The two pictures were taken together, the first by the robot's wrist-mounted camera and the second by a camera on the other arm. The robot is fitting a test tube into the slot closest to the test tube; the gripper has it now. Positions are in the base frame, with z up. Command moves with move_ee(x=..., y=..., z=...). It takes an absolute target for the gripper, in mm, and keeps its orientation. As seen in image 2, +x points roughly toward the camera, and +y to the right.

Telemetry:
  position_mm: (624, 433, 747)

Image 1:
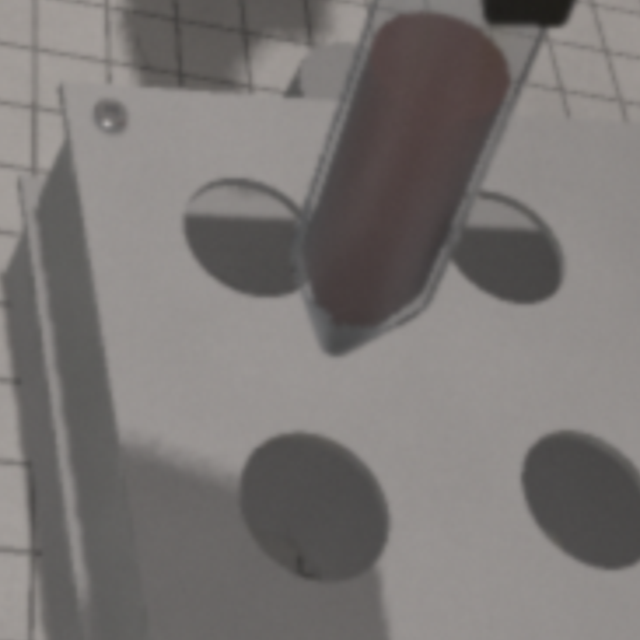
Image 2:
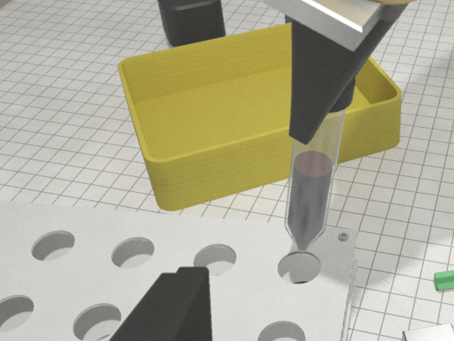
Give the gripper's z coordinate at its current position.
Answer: 747
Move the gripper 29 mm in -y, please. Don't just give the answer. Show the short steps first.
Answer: Now at (624, 433, 747)
Move by (0, -29, 0)
x: 624 + 0 = 624
y: 433 - 29 = 404
z: 747 + 0 = 747
=> move_ee(x=624, y=404, z=747)
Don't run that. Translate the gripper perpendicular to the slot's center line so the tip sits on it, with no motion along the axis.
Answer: move_ee(x=616, y=431, z=747)
